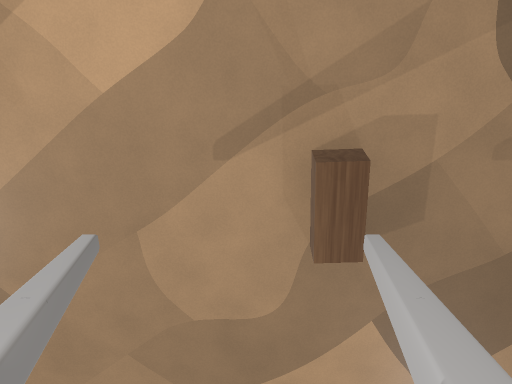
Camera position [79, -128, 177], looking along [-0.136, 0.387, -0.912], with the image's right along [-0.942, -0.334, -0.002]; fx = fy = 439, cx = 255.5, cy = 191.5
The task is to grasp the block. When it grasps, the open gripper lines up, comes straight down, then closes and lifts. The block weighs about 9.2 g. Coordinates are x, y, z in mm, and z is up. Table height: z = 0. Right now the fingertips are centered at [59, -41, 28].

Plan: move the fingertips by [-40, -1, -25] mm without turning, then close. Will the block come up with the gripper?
Yes.

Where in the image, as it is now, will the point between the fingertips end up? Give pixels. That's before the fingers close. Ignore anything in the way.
[317, 236]
